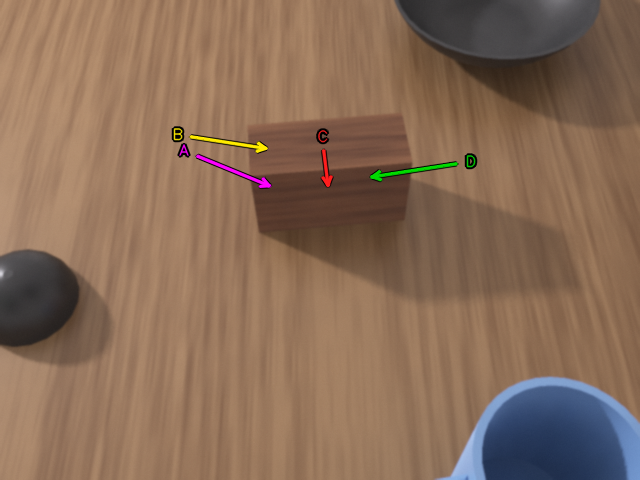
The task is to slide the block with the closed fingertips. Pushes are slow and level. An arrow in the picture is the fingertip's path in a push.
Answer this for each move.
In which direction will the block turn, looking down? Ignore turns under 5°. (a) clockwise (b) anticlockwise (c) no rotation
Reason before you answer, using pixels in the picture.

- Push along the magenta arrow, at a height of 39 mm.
Center of mass: [328, 174]
Path: [197, 156] to [269, 185]
Looking along the push, its line passes 31 mm right of the center of mass.
Pushing on the right turns it counterclockwise.
Answer: b
